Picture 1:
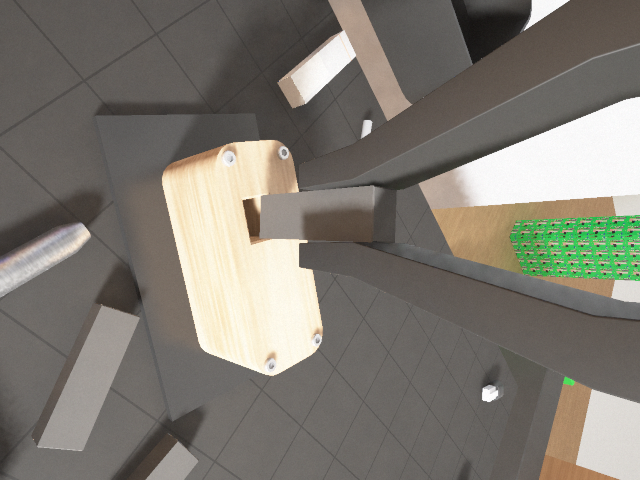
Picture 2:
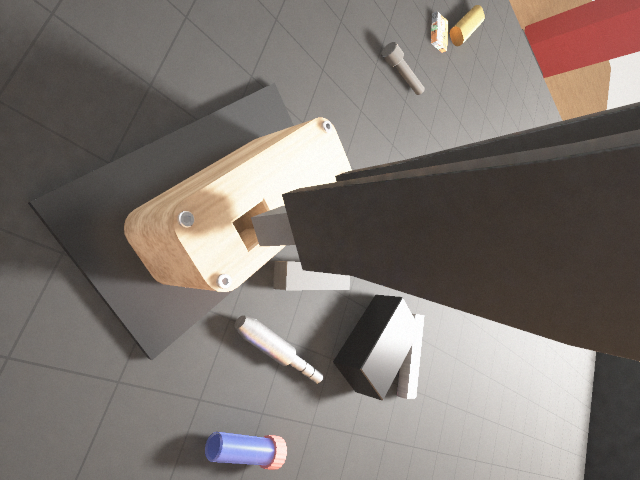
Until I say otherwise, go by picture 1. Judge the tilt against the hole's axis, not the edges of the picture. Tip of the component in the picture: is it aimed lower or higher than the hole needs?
higher

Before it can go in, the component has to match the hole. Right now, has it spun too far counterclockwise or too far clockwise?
clockwise

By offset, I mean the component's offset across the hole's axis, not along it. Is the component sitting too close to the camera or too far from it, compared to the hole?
Too close

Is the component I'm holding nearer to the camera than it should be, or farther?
It's nearer than it should be.

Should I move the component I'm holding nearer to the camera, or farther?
I should move it farther.
